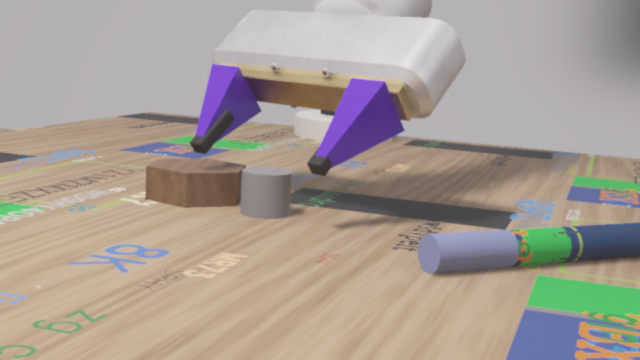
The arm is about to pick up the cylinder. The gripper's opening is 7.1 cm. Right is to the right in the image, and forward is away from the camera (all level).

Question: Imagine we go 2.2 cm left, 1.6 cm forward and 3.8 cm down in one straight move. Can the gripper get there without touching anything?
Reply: No.
